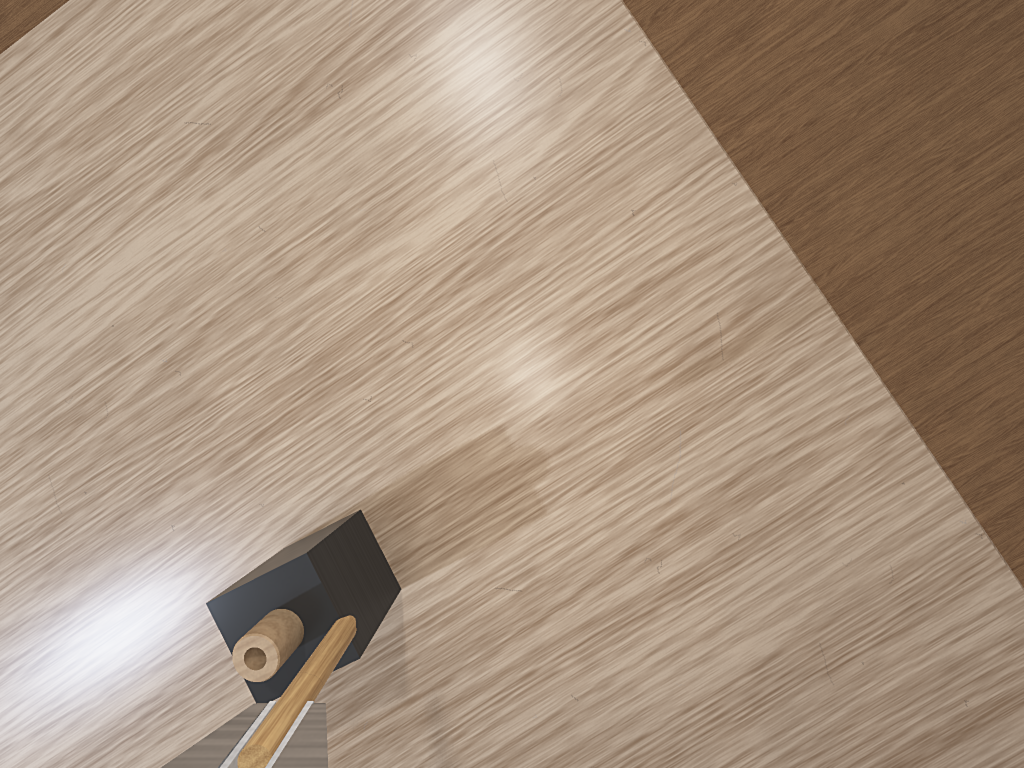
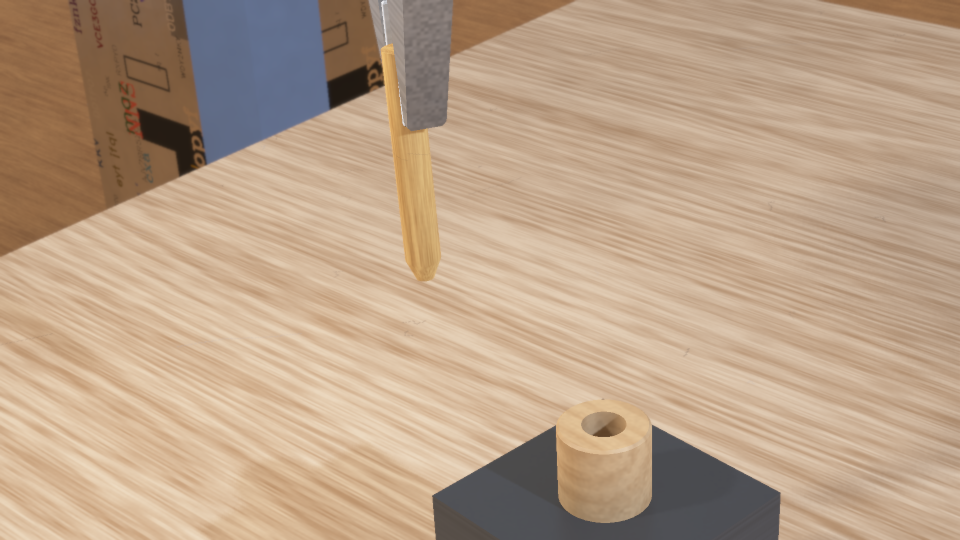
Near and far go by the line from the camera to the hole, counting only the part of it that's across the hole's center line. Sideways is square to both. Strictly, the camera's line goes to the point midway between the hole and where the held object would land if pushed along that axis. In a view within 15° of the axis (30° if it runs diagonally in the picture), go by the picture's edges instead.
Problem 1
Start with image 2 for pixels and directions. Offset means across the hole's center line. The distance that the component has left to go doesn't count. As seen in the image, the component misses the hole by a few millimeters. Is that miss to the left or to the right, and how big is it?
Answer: To the left, 25.3 mm
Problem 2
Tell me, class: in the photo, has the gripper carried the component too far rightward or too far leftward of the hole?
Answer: It has carried it too far leftward.
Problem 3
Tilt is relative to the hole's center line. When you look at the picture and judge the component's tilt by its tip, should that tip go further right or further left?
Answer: The tip should go further left.
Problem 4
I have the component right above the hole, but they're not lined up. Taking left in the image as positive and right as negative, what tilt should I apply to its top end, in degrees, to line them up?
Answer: -2°
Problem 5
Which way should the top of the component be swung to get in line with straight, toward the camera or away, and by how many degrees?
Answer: Toward the camera, 2°
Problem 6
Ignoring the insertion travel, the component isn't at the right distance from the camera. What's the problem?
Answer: It's too far from the camera.
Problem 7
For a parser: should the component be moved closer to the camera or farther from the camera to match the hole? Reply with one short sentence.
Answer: It should be moved closer to the camera.
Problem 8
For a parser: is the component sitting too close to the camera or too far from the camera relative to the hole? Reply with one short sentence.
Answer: It is too far from the camera.
